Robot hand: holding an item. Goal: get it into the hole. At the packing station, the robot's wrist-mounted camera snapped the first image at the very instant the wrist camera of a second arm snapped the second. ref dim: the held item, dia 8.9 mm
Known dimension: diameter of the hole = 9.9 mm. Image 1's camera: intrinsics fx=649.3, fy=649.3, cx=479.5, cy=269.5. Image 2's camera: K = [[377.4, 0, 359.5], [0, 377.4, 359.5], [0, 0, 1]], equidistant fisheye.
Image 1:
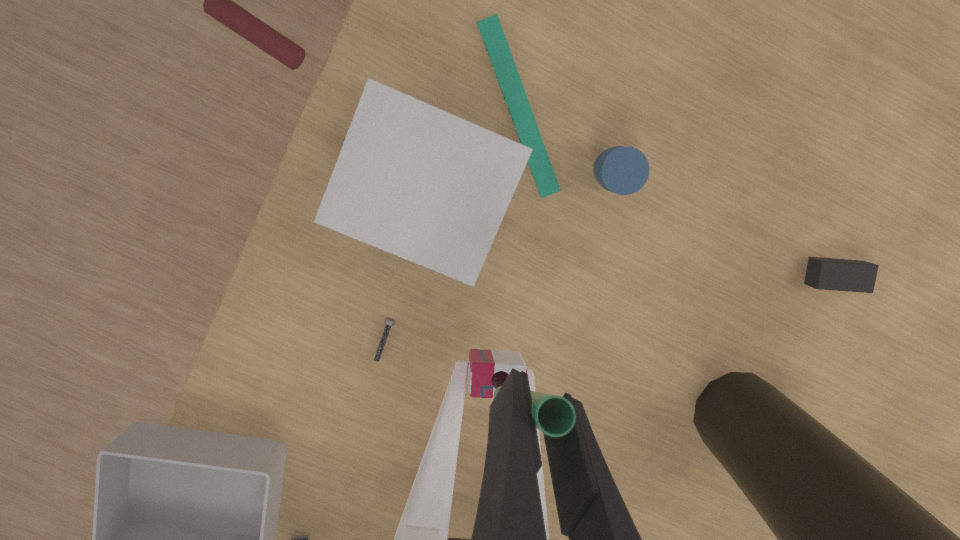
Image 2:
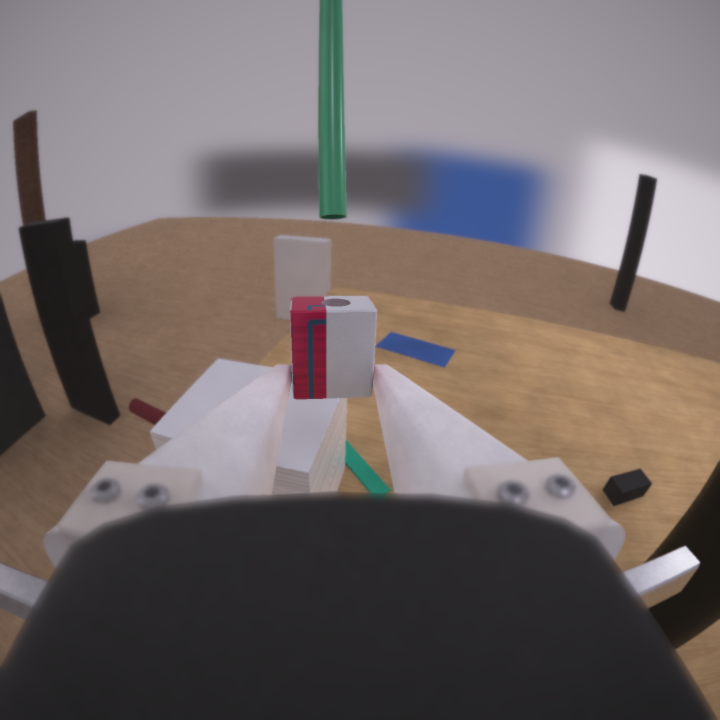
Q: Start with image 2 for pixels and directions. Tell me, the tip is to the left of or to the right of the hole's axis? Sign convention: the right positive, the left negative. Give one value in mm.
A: -1.6
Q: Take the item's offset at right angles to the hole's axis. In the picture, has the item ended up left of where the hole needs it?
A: Yes
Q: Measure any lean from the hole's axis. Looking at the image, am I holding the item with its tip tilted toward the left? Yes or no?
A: No
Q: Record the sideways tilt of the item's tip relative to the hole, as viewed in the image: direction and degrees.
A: Right, 3°
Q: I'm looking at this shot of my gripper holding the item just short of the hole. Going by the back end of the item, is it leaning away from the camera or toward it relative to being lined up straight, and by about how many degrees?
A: Away from the camera, 14°
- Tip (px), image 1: [503, 395]
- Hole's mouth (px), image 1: [501, 380]
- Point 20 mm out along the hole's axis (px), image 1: [504, 391]
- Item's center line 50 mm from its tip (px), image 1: [512, 399]
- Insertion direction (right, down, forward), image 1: [-0.05, -0.09, 0.99]
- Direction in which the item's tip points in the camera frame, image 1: [-0.04, 0.16, 0.99]
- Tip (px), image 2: [333, 217]
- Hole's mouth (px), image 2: [336, 302]
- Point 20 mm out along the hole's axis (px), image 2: [337, 243]
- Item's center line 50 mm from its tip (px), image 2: [331, 84]
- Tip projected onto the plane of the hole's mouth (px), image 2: [331, 301]
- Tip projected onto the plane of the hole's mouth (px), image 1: [498, 379]
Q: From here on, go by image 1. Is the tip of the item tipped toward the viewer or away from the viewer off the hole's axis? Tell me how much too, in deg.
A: Away, 14 degrees
